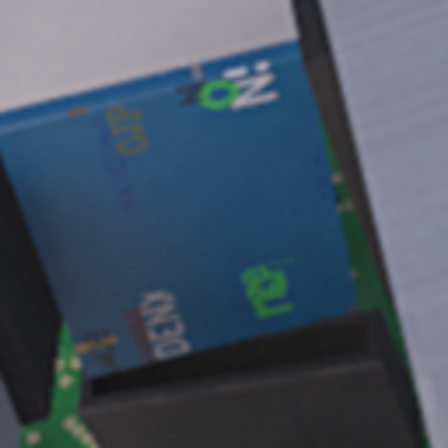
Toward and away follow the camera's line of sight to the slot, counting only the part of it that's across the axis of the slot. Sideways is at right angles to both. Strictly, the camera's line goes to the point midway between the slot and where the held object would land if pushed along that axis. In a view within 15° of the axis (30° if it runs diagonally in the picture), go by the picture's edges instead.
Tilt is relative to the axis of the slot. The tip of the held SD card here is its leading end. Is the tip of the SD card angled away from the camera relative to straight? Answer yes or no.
yes
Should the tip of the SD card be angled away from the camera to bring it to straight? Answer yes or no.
no
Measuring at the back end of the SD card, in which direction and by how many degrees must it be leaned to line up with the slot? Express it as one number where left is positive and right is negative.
+6°
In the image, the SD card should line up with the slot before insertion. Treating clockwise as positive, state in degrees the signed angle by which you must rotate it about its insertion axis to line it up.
+11°
